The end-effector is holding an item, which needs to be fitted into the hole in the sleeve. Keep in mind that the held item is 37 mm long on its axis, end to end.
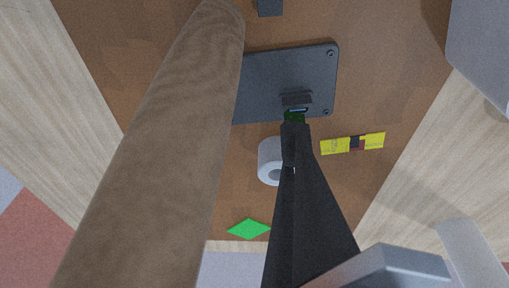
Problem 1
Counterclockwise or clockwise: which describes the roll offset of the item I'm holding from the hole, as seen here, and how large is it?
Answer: Clockwise, 26°.
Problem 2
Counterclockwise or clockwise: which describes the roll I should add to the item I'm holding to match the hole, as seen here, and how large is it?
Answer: Counterclockwise, 26°.
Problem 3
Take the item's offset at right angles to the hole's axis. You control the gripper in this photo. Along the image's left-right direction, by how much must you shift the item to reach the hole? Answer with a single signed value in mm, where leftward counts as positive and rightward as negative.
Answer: -3.0 mm
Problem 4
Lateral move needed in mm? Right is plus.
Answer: 3.0 mm
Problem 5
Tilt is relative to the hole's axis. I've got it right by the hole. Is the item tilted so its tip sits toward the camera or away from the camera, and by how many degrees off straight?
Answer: Tip toward the camera, 16°
